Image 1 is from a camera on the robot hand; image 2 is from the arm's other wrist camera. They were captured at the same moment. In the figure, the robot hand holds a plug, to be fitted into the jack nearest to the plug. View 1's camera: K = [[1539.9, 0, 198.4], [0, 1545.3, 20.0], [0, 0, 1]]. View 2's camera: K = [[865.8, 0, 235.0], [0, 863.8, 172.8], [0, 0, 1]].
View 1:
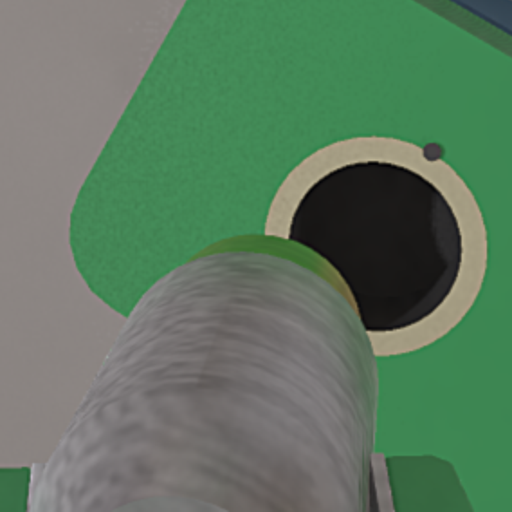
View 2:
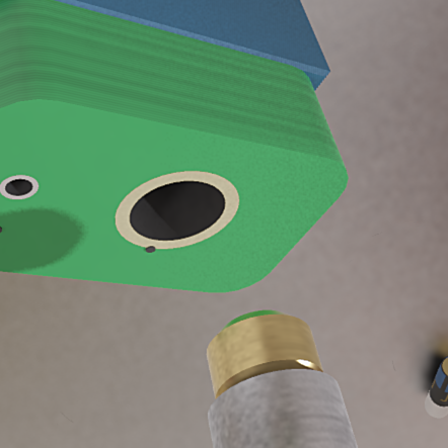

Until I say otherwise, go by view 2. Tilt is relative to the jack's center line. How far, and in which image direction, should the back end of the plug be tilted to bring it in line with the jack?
2° to the right
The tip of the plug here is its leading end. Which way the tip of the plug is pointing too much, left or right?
It points too much to the right.
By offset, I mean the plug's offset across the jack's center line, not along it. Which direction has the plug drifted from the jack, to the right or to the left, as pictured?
It has drifted to the right.
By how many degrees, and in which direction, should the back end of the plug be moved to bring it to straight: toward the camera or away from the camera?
3°, away from the camera
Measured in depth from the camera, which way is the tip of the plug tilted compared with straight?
Away from the camera
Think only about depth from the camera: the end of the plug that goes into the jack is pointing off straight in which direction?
Away from the camera
